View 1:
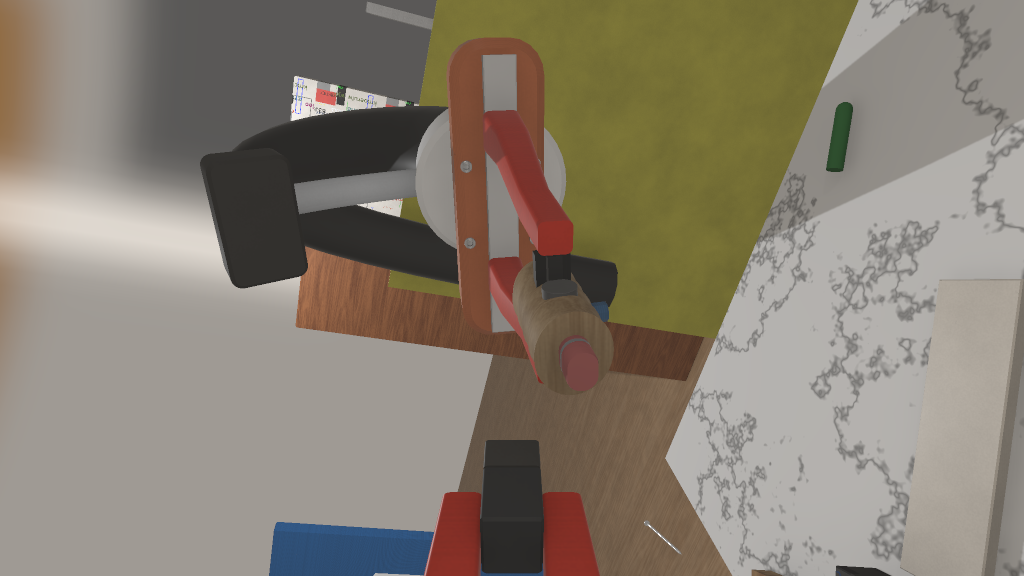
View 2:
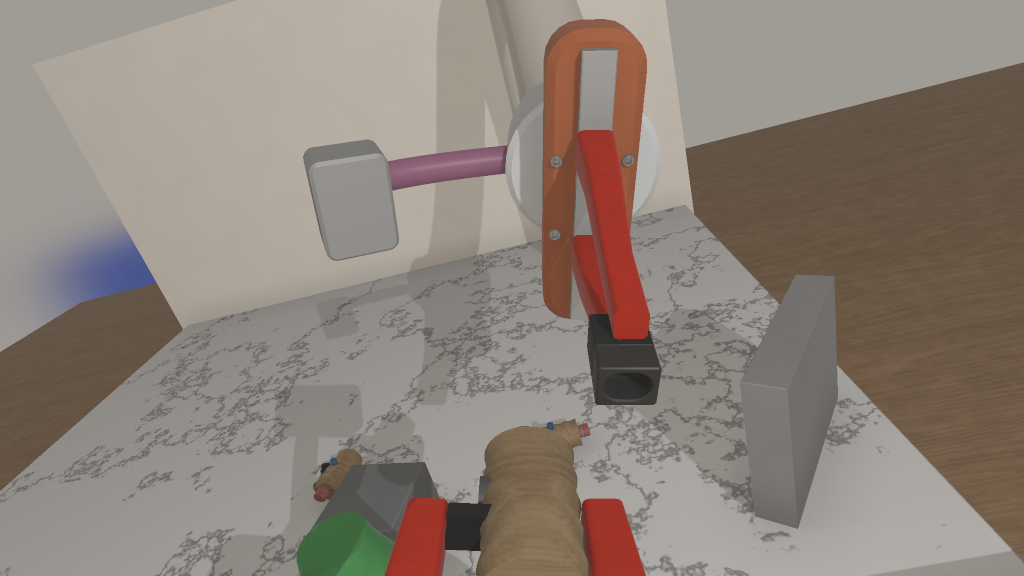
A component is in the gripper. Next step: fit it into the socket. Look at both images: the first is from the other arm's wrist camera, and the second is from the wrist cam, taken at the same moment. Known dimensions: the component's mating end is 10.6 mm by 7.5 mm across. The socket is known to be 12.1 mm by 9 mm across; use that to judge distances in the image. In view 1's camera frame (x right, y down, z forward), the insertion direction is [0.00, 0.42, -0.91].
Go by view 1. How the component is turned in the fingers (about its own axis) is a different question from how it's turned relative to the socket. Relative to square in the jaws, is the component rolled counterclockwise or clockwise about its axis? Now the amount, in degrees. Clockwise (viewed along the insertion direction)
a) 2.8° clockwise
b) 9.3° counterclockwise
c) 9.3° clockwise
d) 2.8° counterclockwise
a
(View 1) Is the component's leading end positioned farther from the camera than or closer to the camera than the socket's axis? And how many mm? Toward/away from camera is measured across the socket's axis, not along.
24 mm closer
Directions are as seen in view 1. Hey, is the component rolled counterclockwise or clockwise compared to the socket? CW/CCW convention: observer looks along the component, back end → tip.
Clockwise
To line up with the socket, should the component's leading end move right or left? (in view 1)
Left
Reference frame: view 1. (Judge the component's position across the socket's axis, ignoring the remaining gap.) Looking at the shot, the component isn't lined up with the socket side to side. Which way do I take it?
Left
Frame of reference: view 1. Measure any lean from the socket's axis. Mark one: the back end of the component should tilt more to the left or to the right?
right
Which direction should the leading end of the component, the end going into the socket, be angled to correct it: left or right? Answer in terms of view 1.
left
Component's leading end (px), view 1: (583, 372)
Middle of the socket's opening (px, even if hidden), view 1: (511, 464)
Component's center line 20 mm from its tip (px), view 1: (562, 331)
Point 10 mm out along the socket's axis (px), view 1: (511, 437)
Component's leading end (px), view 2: (528, 437)
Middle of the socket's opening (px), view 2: (627, 387)
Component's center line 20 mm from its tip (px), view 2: (530, 492)
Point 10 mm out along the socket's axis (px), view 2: (634, 416)
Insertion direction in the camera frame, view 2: [0.02, -0.54, 0.84]
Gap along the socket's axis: 2 mm
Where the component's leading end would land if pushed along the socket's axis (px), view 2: (528, 432)
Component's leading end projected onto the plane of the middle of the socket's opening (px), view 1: (584, 376)
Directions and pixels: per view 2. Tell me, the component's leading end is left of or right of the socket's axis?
Left
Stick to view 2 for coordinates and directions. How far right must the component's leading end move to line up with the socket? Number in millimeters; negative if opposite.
27
